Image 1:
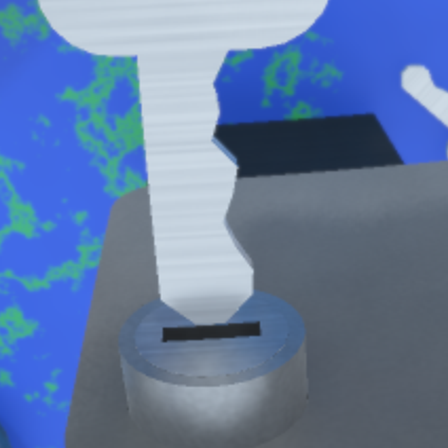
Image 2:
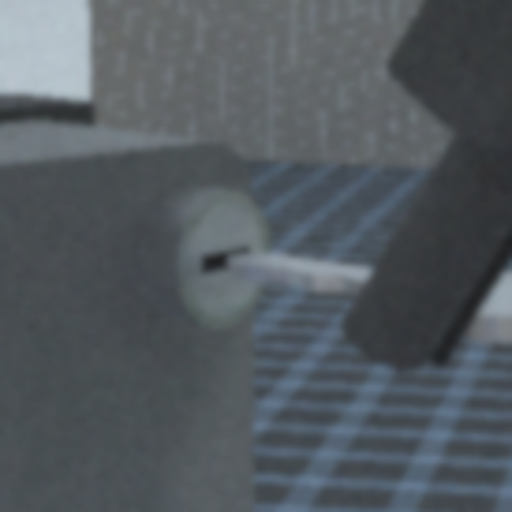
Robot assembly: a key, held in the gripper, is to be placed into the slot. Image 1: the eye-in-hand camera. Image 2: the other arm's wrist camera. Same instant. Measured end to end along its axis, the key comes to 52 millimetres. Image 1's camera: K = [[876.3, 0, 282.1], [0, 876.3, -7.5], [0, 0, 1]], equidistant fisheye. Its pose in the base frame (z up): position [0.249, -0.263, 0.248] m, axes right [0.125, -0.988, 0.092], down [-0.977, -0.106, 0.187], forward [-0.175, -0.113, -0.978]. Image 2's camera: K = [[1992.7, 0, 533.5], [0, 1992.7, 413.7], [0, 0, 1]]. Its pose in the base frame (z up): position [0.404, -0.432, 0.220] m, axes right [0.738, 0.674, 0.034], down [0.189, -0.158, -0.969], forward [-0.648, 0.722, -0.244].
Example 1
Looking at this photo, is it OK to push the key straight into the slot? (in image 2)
Yes. It's lined up and straight, so slide it straight in.
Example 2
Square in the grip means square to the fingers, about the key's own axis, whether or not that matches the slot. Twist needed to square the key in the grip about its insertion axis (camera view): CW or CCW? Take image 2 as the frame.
CW
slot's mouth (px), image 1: [211, 332]
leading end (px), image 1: [210, 318]
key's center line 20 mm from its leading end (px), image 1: [194, 125]
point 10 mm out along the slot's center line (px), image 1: [203, 242]
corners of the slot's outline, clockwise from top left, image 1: [162, 328], [259, 321], [261, 336], [162, 342]
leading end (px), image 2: [234, 263]
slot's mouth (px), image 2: [225, 260]
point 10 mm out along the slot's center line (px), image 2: [285, 269]
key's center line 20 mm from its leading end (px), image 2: [355, 282]
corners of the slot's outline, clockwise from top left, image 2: [200, 254], [249, 246], [249, 265], [201, 274]
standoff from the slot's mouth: 1 mm
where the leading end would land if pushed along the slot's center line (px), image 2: [225, 262]
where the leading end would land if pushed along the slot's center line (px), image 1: [211, 331]
